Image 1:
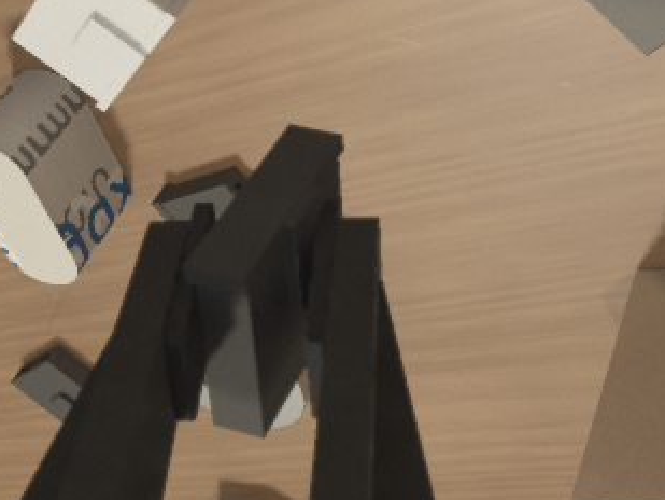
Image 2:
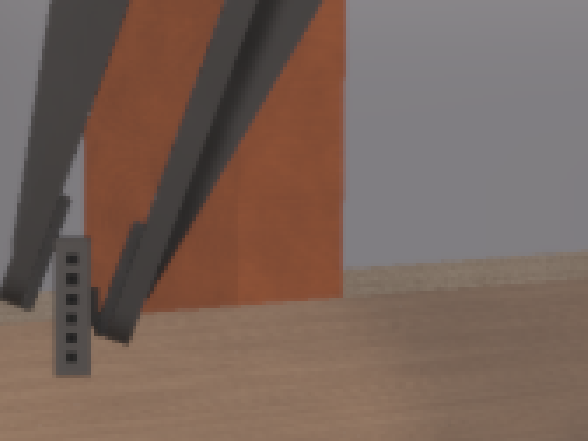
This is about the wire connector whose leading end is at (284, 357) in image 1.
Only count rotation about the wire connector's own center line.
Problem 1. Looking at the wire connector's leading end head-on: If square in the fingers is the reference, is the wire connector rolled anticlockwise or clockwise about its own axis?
Anticlockwise

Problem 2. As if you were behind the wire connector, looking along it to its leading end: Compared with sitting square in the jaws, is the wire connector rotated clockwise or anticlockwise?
Clockwise

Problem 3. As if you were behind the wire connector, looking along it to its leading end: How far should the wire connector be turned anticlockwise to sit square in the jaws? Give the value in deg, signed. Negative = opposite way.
19.6
